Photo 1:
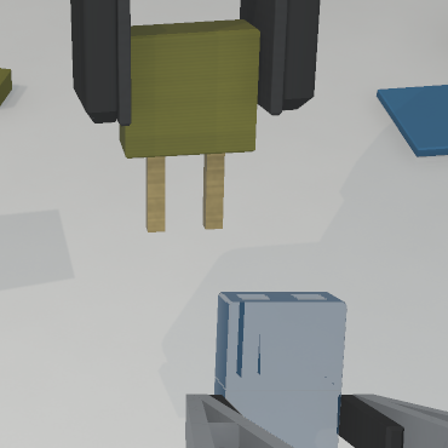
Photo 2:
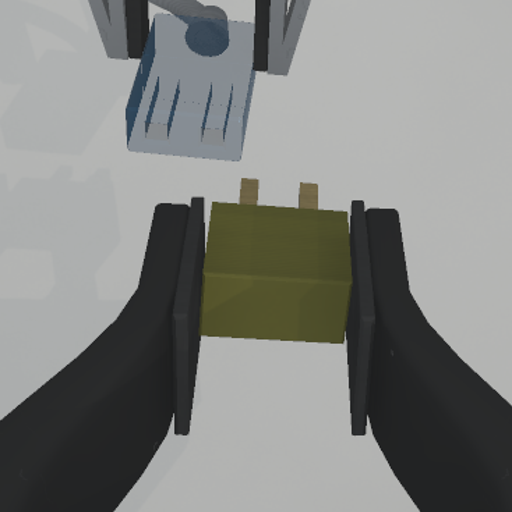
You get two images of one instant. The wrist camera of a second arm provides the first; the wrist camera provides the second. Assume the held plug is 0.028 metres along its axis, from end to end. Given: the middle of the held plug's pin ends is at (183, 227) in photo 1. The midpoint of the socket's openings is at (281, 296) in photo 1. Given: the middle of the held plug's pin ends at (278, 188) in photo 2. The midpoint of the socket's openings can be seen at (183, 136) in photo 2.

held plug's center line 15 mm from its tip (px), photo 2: (276, 249)
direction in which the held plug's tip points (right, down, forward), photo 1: [0.06, 0.92, 0.40]
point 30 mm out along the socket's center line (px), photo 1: (292, 83)
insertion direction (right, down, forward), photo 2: [0.01, -0.64, 0.77]
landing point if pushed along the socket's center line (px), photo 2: (285, 140)
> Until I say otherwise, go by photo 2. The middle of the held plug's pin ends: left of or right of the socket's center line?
right
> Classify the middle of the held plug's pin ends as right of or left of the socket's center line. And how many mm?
14.3 mm right
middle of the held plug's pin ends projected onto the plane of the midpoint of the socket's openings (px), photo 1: (181, 298)
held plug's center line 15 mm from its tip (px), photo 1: (185, 122)
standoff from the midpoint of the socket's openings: 10.1 mm
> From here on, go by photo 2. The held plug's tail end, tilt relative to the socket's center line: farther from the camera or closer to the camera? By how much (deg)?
13° closer
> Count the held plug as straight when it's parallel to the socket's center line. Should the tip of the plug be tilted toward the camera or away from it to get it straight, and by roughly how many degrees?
Toward the camera, 13°
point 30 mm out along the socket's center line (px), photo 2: (145, 294)
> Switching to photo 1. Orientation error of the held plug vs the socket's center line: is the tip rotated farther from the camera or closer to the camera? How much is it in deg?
13° farther
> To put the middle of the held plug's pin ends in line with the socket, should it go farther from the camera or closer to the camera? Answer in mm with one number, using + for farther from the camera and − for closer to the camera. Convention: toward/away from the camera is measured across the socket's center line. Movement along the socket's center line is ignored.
4.4
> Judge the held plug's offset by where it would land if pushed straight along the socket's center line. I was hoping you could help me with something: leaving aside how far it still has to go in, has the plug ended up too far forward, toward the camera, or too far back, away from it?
forward
